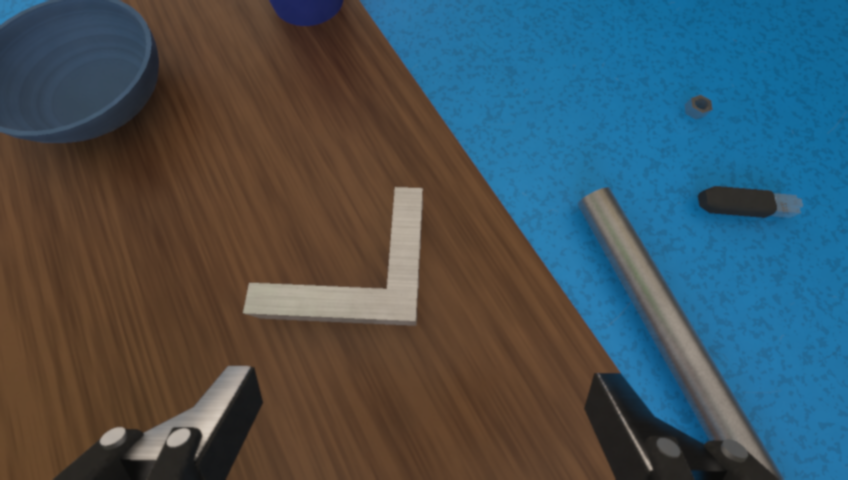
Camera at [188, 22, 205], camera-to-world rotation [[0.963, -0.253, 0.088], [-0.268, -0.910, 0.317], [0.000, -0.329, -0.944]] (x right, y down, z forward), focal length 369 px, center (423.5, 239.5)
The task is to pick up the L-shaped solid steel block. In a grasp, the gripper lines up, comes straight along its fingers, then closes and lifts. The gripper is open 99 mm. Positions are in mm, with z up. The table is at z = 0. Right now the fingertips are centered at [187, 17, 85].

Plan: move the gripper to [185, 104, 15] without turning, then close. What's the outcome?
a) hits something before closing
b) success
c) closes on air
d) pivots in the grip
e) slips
b

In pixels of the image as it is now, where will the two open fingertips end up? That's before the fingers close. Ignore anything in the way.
[289, 218] and [467, 221]

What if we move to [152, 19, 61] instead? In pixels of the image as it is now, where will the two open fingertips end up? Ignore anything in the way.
[189, 403] and [467, 408]

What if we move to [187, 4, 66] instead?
[287, 421] and [580, 427]

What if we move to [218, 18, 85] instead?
[359, 351] and [680, 357]
